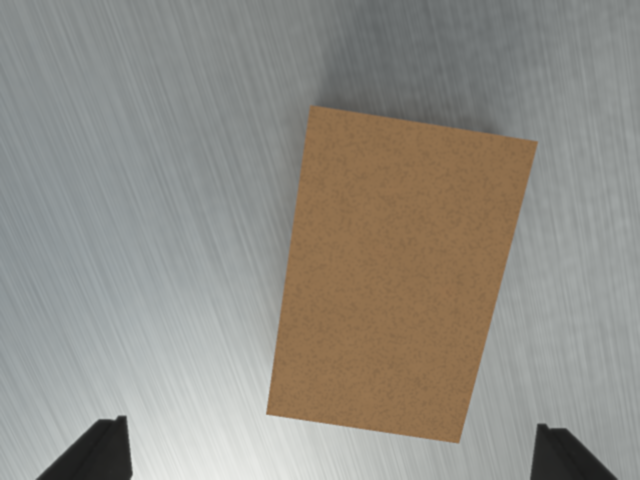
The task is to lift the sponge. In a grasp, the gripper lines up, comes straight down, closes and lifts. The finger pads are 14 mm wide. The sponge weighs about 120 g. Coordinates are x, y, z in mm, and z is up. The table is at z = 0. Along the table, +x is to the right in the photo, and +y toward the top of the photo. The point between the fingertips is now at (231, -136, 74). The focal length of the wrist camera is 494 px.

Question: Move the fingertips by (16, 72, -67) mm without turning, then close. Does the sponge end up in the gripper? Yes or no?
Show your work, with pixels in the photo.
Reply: Open fingertips: (250, 87) and (523, 88)
Their height above the table: 7 mm
Way in: clear.
The fingers overlap it by 19 mm from their tips.
They meet a corner or a slope.
That's too steep for friction to hold.
Answer: No

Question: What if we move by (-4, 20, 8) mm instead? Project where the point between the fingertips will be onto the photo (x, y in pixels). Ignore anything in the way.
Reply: (304, 376)

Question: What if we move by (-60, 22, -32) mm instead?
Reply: (95, 286)

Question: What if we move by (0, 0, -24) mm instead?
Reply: (330, 384)

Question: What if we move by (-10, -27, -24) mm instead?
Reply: (291, 476)
